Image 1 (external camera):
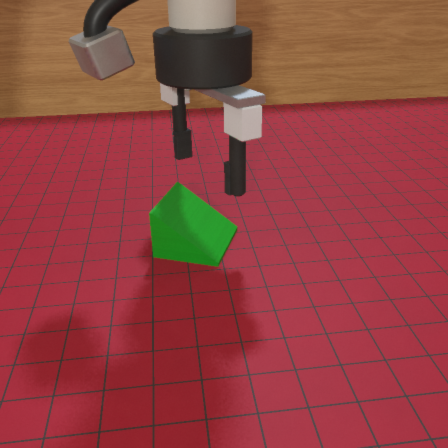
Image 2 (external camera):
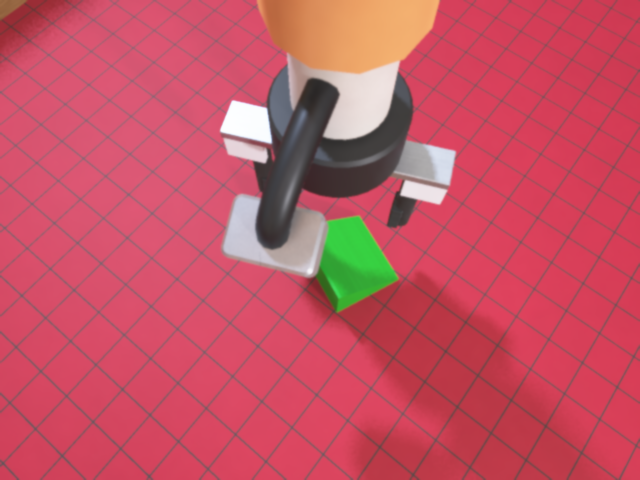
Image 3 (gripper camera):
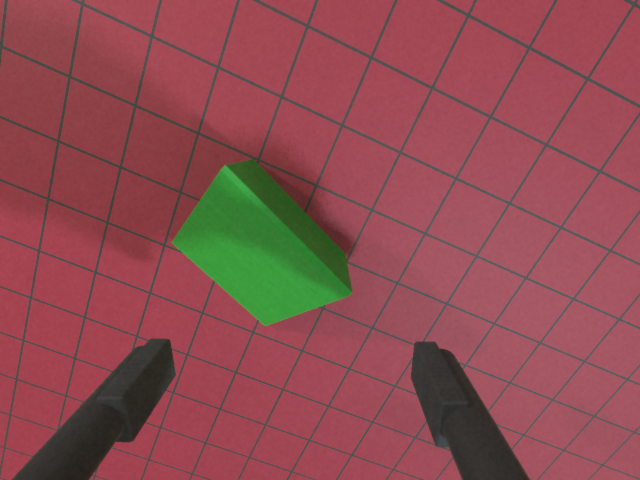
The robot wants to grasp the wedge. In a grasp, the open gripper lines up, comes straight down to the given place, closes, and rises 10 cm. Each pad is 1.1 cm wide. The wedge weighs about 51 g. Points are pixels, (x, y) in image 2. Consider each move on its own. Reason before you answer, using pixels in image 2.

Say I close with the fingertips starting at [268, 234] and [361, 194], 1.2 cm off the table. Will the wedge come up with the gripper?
Way in: clear.
Between the pads: nothing. They close 0.6 cm to the side of it.
Answer: No

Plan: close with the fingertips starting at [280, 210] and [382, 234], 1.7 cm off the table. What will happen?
Way in: clear.
The fingers overlap it by 0.8 cm from their tips.
They meet a corner or a slope.
That's too steep for friction to hold.
Answer: It slips out of the fingers as they lift.
